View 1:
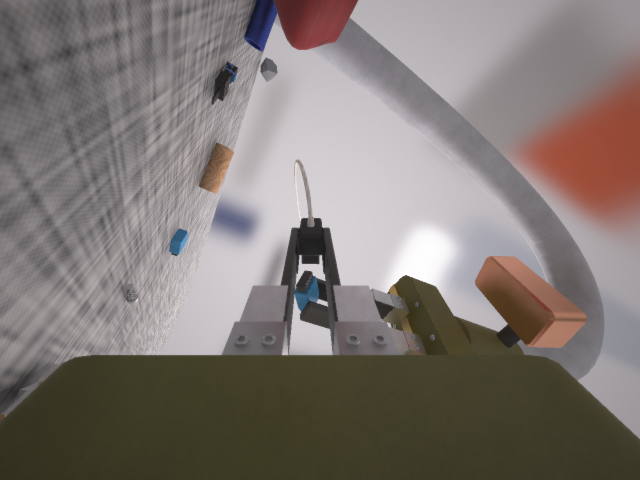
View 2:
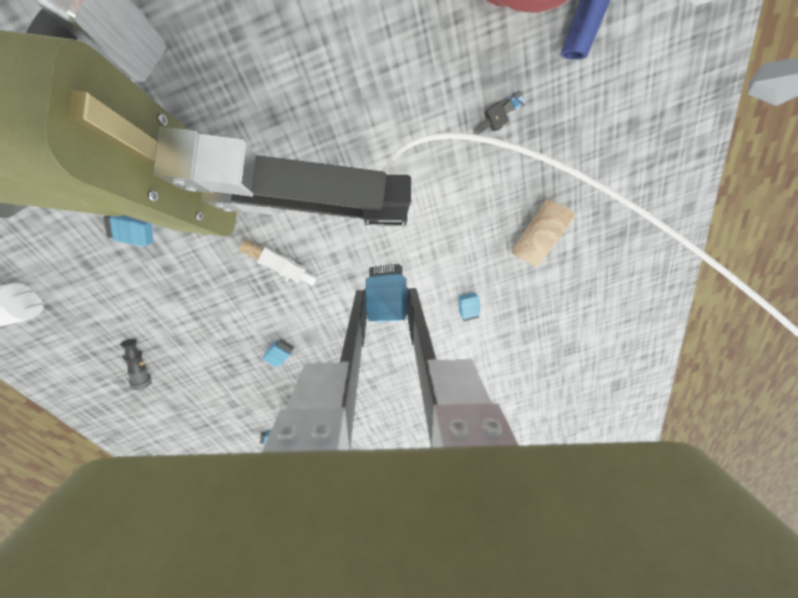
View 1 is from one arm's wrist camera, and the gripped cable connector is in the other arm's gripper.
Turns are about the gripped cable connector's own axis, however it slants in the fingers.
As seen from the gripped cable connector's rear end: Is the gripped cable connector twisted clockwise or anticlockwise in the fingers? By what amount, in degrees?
Anticlockwise, 21°
